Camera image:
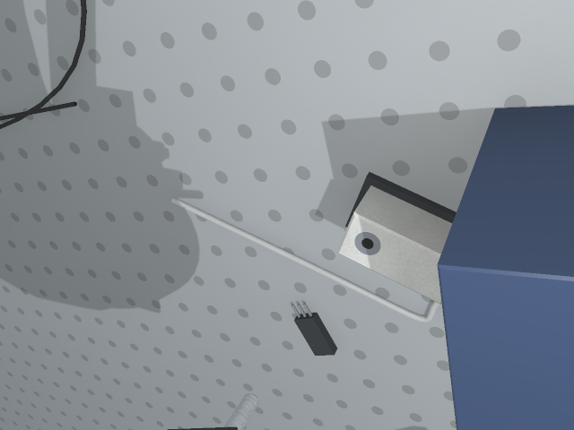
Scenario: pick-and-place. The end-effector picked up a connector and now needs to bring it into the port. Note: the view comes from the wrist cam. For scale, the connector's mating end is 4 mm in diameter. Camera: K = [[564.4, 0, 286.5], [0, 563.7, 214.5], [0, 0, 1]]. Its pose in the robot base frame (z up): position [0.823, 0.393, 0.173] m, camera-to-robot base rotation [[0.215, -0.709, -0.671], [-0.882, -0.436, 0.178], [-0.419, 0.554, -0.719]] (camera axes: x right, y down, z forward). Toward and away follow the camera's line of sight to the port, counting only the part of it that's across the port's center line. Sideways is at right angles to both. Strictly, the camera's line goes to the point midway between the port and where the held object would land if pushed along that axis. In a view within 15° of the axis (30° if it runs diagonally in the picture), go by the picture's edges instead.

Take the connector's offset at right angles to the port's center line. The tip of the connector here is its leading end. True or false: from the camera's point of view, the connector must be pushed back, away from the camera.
False

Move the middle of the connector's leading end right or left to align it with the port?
Right

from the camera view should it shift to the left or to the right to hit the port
to the right

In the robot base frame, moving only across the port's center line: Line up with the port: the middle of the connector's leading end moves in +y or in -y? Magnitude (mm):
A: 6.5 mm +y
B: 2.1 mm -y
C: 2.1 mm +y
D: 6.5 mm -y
D

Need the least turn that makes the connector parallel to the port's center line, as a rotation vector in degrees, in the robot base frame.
[1, 1, 0]

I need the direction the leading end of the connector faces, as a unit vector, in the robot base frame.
[-0.08, -0.03, -1.00]
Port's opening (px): [367, 243]
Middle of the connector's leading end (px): [253, 397]
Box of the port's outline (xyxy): [361, 238, 373, 248]
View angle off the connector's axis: 56°
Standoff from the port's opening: 76.0 mm
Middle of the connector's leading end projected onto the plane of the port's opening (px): [348, 239]
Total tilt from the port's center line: 2°
